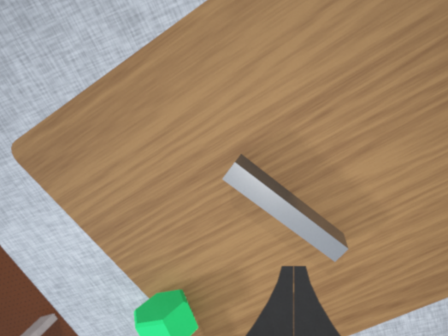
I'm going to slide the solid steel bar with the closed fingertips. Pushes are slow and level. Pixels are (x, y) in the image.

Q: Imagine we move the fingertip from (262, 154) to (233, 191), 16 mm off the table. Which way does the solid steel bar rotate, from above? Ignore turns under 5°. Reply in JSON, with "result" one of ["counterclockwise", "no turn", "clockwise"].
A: {"result": "counterclockwise"}
